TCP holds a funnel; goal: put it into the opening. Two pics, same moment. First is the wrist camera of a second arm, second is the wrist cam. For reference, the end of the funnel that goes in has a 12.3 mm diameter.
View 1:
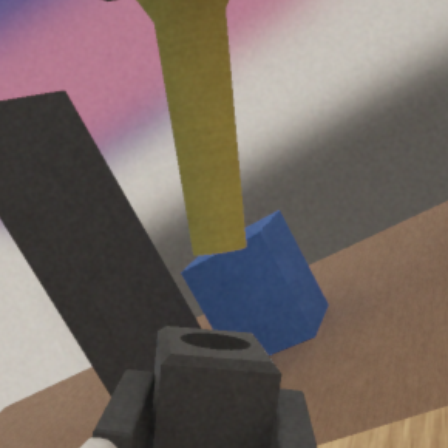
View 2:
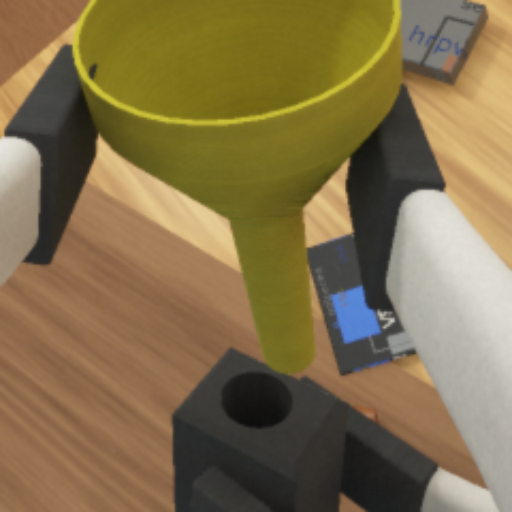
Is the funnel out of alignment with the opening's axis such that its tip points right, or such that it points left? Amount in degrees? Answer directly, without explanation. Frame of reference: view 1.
Right, 14 deg
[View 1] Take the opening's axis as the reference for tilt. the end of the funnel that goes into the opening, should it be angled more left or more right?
left
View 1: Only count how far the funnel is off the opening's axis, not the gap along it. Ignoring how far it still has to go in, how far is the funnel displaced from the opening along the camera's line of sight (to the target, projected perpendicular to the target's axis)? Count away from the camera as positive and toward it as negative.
-8 mm
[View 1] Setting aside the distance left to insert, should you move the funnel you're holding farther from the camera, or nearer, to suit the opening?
Farther
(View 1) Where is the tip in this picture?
(219, 250)
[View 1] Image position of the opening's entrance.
(215, 341)
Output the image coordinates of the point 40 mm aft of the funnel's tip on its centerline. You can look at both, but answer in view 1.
(189, 12)
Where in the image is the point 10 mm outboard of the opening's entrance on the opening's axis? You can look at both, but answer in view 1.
(221, 292)
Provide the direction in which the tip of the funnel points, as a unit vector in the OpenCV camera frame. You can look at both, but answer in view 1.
[0.16, 0.95, 0.25]
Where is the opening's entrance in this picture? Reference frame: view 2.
(256, 399)
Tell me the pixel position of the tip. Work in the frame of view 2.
(288, 350)
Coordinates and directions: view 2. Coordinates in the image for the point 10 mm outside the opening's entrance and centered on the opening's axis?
(257, 361)
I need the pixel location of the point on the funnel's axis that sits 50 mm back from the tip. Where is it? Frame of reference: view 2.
(255, 154)
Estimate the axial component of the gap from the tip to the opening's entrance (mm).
19 mm
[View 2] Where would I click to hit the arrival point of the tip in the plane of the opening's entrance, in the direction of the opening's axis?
(285, 423)
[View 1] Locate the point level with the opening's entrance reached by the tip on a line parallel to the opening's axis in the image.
(208, 349)
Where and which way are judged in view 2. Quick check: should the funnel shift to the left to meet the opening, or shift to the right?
It should shift to the left.
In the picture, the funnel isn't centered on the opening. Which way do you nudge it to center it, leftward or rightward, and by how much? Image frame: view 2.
Leftward, 6 mm
